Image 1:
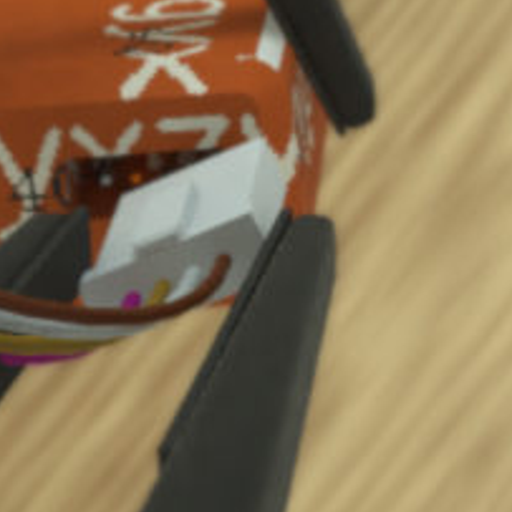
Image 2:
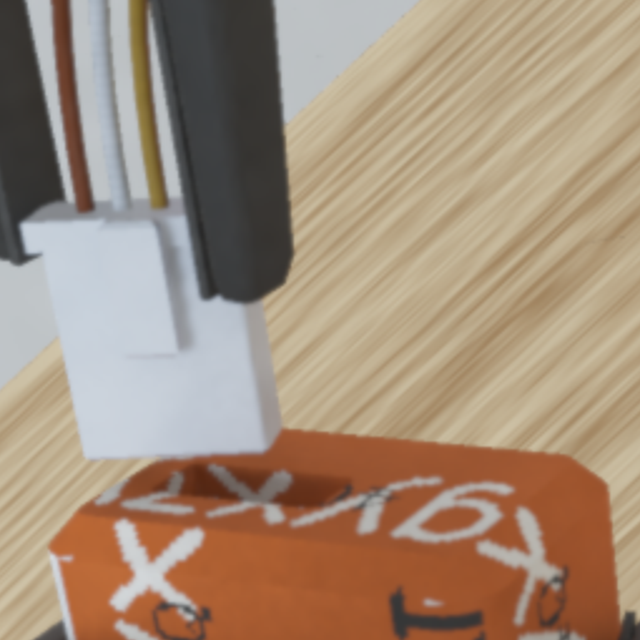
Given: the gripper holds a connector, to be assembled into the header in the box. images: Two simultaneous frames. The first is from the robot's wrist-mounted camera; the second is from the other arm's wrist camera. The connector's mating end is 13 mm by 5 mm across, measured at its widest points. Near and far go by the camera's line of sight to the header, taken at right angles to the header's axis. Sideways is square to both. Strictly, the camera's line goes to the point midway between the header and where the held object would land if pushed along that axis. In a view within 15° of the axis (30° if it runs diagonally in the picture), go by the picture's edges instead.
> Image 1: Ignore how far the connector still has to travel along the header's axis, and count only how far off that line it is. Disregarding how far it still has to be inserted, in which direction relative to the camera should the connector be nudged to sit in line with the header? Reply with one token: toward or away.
away
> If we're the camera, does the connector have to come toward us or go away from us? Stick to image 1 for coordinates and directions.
away from us
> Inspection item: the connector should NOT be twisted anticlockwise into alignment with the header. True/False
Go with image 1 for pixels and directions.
True
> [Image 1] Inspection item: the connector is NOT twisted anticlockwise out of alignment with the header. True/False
False
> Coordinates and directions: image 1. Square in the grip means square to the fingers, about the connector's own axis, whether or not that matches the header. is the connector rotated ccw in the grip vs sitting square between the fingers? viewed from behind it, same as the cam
yes
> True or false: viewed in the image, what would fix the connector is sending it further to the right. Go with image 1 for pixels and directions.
False
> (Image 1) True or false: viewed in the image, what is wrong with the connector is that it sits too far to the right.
True
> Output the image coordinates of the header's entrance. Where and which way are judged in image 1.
[148, 184]
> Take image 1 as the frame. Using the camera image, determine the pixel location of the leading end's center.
[204, 190]
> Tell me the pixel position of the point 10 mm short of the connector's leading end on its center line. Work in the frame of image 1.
[189, 240]
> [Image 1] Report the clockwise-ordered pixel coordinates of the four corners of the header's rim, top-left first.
[61, 158], [226, 146], [234, 209], [70, 221]
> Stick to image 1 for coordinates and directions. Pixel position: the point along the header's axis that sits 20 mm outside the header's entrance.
[111, 288]
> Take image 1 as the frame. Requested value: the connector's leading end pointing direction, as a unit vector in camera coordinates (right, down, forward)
[-0.07, -0.35, 0.93]
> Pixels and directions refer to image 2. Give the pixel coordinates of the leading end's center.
[185, 445]
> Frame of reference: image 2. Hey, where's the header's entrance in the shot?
[252, 484]
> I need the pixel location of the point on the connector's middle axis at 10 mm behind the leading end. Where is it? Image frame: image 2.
[160, 309]
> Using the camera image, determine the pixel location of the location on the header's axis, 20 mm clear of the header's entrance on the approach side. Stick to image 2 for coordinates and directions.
[204, 206]
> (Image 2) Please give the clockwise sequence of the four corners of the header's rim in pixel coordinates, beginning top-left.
[146, 491], [193, 462], [357, 478], [314, 509]
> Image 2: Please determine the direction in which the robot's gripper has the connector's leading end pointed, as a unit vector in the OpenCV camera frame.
[0.05, 0.91, 0.42]
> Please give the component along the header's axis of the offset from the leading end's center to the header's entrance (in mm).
3
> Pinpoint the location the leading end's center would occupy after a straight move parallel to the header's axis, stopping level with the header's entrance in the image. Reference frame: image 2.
[191, 479]
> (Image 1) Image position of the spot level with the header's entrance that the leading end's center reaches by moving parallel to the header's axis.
[207, 178]
